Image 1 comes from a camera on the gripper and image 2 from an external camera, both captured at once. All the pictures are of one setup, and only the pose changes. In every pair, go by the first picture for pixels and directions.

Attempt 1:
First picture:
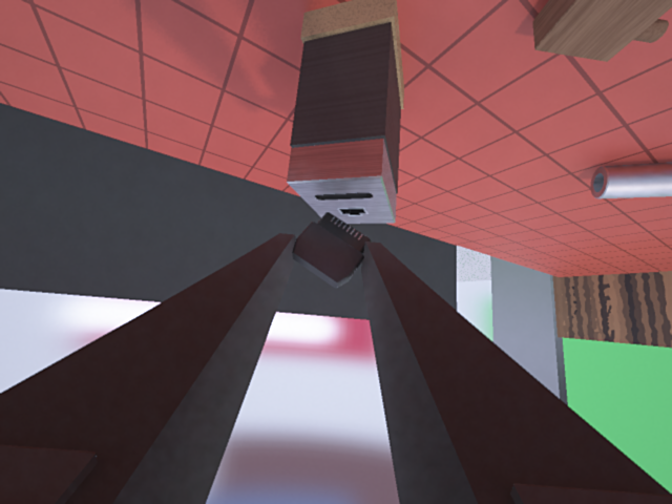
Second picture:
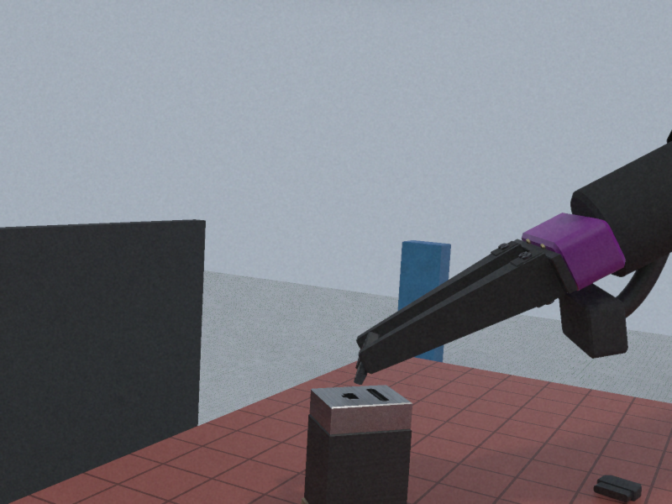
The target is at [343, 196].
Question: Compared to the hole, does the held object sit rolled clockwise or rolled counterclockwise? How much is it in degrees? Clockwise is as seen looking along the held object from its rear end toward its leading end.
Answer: Clockwise, 20°

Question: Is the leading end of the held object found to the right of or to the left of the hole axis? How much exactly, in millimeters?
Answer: Right, 3.4 mm

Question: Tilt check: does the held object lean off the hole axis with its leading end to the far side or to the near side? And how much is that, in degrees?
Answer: Far side, 18°

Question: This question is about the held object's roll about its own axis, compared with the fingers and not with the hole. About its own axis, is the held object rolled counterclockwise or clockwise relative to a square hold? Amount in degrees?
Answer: Clockwise, 4°

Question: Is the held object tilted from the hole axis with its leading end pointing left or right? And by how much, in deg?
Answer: Right, 29°

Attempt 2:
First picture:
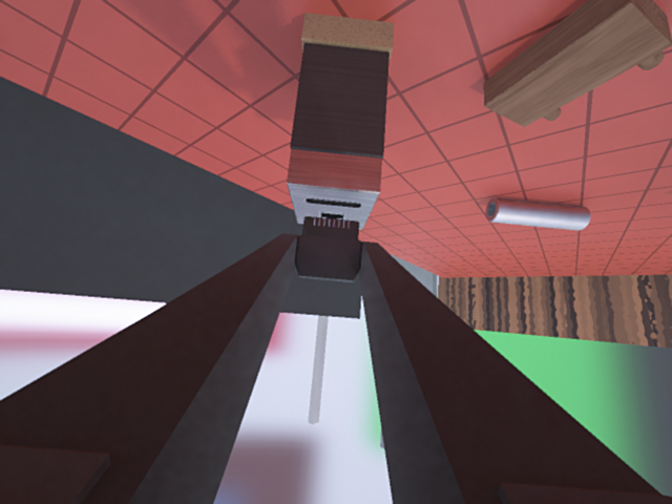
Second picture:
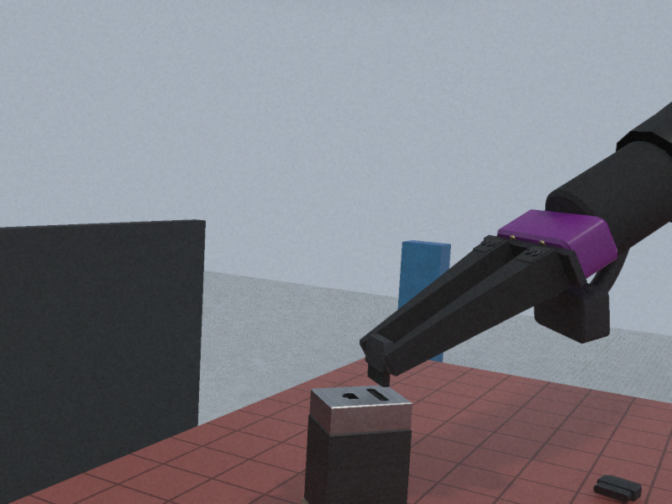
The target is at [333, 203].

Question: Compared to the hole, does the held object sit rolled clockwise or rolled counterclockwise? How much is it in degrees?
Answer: 0°

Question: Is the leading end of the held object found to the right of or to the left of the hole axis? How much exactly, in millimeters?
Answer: 0.0 mm

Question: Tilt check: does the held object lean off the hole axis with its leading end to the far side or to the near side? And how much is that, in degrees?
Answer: 0°

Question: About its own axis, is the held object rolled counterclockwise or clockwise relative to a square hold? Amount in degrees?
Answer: 0°

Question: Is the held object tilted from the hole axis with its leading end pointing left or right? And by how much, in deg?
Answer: 0°

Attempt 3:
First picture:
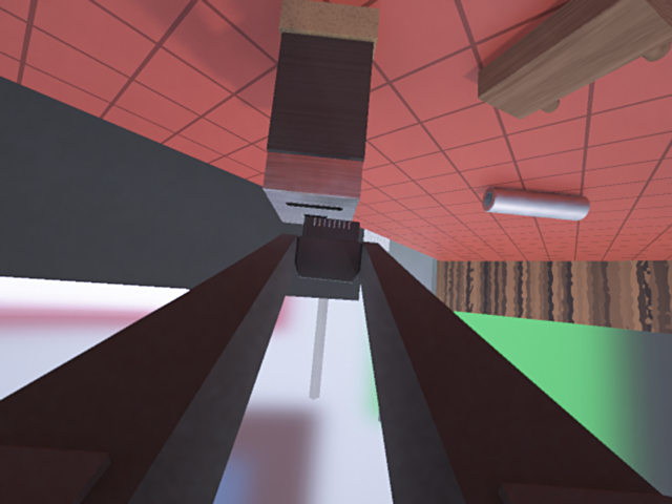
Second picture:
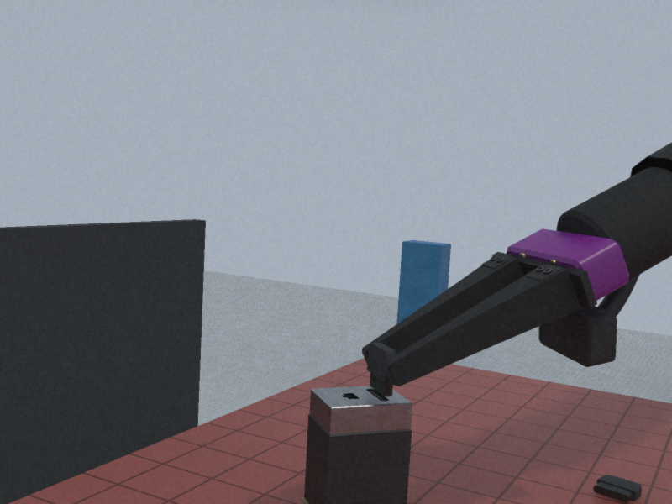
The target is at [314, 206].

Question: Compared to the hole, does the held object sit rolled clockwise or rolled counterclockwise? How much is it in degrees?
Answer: 0°

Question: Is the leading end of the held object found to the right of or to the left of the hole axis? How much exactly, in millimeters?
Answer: Right, 8.9 mm

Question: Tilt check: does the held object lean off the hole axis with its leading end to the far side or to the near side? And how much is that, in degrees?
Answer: 0°

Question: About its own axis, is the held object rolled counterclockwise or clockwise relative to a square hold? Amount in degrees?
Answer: 0°

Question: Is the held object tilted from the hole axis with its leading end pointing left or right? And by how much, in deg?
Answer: Right, 1°
